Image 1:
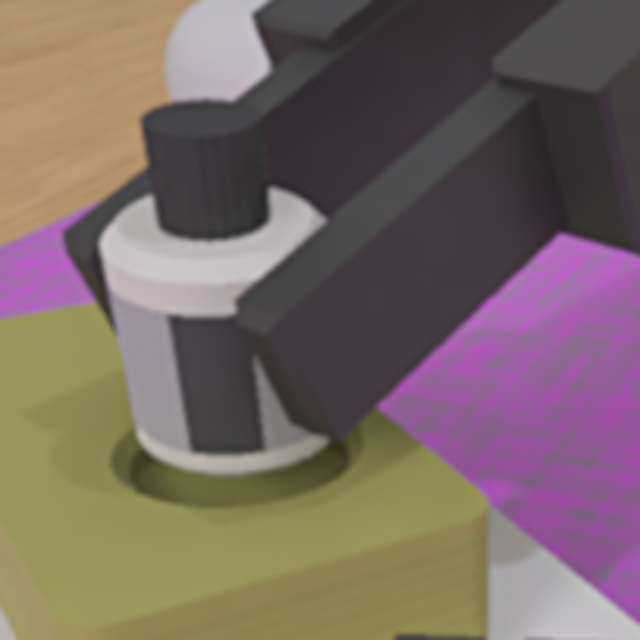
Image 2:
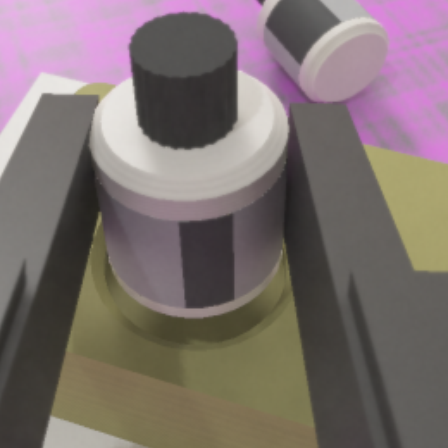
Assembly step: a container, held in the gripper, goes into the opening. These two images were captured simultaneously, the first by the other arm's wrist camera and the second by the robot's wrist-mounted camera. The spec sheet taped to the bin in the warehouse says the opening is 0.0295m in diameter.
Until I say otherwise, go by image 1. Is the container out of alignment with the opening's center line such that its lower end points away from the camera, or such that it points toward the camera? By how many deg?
Away, 5°
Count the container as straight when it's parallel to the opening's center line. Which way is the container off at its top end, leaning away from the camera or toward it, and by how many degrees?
Toward the camera, 5°
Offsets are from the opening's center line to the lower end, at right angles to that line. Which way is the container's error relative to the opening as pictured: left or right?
Right
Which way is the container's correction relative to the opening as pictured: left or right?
Left
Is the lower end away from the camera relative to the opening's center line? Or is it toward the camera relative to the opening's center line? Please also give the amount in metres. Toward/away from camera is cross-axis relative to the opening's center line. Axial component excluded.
Away, 0.001 m
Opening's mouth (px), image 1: (239, 447)
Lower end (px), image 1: (243, 430)
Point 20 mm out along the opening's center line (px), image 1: (221, 303)
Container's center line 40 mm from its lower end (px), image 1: (201, 125)
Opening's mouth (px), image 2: (195, 253)
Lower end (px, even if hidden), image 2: (196, 250)
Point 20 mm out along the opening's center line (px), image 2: (199, 172)
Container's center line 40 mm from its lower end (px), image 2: (183, 48)
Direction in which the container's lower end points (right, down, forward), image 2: [0.03, 0.76, 0.65]
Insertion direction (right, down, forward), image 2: [-0.03, 0.72, 0.70]
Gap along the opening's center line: 0.002 m
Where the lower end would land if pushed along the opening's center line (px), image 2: (195, 258)
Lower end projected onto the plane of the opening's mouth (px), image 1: (245, 445)
